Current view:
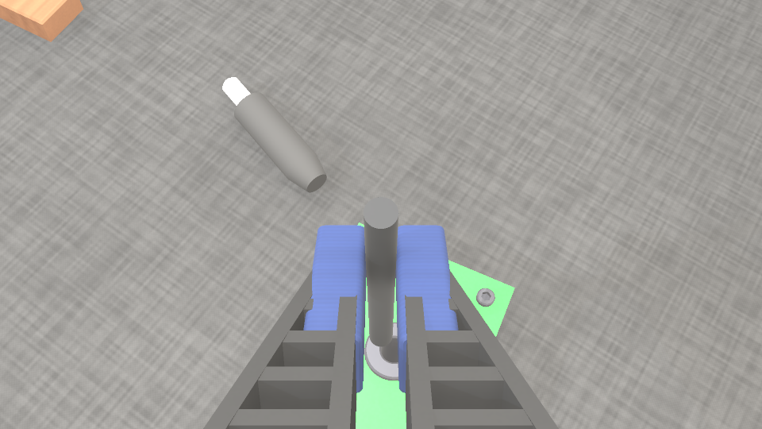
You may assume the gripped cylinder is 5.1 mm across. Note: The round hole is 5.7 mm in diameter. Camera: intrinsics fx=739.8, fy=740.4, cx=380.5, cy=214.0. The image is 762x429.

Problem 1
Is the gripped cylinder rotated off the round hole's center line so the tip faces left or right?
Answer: right
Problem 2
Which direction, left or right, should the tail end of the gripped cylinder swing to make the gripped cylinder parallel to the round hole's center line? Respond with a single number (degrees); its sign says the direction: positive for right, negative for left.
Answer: 2
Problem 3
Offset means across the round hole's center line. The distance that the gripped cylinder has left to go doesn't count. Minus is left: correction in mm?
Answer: 3.4 mm
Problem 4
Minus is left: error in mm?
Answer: -3.4 mm
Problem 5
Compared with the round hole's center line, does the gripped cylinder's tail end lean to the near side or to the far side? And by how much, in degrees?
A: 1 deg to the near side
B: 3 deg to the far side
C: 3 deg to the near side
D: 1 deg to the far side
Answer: C
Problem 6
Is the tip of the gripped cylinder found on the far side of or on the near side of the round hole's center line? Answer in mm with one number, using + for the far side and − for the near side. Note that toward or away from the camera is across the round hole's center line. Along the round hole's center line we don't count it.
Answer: 0.7
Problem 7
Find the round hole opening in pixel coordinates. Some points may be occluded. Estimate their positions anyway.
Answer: (394, 349)
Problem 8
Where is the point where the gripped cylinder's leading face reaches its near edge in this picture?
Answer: (378, 346)
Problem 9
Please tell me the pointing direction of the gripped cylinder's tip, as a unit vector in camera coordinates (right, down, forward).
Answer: [0.00, 0.44, 0.90]
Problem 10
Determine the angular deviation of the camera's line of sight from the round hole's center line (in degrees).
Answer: 18
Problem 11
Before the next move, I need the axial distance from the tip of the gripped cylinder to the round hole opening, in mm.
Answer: 5.7
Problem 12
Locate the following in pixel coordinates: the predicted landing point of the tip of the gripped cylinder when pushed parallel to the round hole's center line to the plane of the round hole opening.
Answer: (379, 343)
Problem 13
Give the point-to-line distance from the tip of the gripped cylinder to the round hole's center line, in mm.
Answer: 3.5
